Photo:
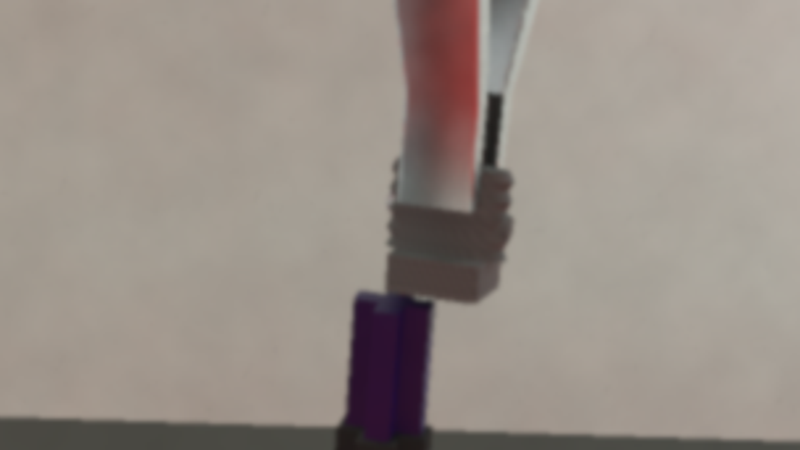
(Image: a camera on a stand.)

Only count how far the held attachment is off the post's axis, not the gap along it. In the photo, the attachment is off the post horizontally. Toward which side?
The right side

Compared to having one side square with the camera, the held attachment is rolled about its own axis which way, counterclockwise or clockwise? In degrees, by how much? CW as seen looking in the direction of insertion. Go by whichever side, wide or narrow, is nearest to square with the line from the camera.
Clockwise, 15.2°

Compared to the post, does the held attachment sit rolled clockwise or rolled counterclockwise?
Clockwise

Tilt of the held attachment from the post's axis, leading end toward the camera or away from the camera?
Toward

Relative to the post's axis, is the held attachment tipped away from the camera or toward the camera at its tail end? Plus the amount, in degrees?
Away, 7.1°

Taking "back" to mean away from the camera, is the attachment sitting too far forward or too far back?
too far back

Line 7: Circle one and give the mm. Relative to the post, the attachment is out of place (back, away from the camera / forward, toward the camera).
Back, away from the camera, 6.1 mm
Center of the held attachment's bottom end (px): (442, 289)
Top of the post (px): (395, 299)
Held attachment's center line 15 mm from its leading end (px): (447, 235)
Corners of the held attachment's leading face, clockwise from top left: (382, 291), (411, 274), (500, 286), (475, 305)
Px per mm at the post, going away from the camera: 1.3
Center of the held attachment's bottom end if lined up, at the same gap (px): (395, 292)
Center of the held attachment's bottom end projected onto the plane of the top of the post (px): (442, 296)
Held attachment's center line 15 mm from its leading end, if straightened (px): (447, 237)
